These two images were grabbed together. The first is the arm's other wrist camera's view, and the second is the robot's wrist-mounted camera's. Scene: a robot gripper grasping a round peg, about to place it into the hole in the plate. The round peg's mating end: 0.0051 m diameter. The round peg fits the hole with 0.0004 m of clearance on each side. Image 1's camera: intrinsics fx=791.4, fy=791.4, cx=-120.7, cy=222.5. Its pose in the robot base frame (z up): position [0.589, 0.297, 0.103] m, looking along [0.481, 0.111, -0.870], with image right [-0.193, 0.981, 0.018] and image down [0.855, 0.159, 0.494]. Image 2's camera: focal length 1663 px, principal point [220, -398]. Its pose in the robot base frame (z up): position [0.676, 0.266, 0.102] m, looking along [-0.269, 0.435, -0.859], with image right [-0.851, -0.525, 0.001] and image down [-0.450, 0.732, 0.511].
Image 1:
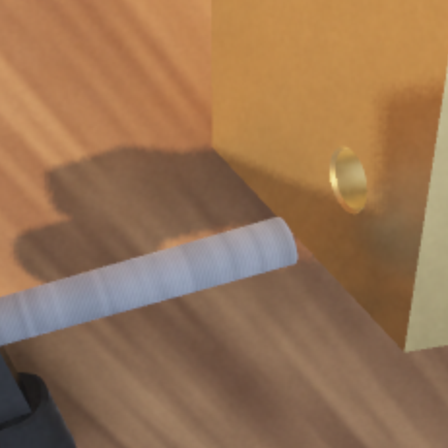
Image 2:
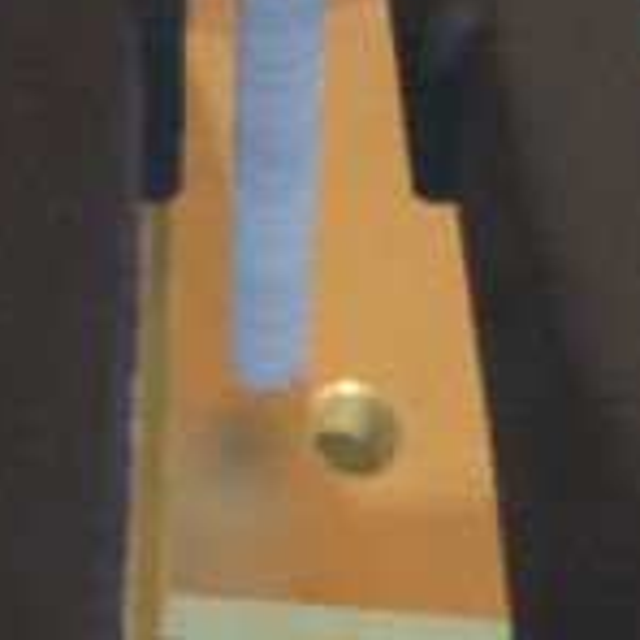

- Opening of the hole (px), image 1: [347, 180]
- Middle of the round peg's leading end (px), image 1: [285, 240]
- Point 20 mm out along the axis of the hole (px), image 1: [140, 218]
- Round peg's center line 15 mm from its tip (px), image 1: [141, 281]
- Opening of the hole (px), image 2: [354, 429]
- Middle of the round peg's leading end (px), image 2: [266, 354]
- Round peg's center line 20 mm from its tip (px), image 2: [275, 138]
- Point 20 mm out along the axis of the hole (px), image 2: [418, 231]
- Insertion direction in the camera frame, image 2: [-0.15, 0.85, 0.51]
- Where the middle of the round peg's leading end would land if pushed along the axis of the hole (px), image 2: [253, 399]
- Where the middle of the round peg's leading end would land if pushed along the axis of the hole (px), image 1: [334, 231]
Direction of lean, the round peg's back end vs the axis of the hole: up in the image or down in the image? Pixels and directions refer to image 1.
Down
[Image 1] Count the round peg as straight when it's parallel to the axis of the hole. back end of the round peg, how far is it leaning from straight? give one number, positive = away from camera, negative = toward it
+5°
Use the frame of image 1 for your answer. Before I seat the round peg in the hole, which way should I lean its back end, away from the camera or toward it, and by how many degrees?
Toward the camera, by 5 degrees.
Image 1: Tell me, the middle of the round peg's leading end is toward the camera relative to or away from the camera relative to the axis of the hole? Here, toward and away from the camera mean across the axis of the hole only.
Away
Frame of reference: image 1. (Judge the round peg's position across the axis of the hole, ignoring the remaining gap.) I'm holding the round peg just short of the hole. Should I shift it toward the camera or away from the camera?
I should shift it toward the camera.
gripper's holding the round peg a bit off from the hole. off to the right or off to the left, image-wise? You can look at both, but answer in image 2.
to the left
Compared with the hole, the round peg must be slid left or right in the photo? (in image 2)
Right
